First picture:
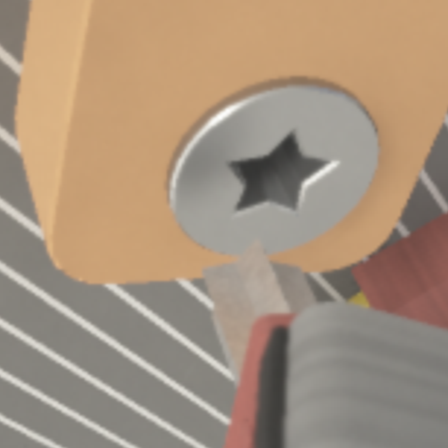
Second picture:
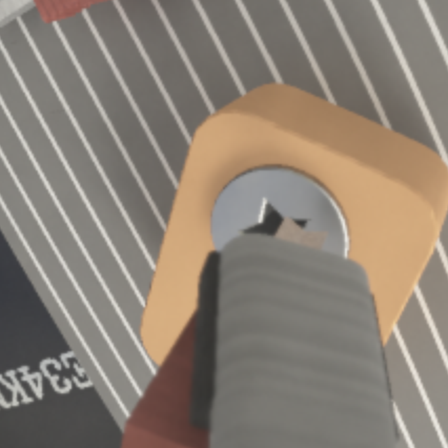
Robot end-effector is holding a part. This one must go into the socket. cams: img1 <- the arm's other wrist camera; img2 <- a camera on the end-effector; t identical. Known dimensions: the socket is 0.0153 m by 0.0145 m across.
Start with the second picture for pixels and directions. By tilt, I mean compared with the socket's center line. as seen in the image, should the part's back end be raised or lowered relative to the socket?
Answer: it should be raised.
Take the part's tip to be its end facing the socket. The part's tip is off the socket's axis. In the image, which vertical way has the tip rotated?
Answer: Up
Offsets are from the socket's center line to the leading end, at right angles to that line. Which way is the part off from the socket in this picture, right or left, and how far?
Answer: Right, 9 mm
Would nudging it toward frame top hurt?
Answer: Yes
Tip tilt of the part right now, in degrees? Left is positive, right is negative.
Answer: +3°
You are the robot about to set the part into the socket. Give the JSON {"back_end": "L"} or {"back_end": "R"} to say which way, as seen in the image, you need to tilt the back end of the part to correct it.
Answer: {"back_end": "L"}
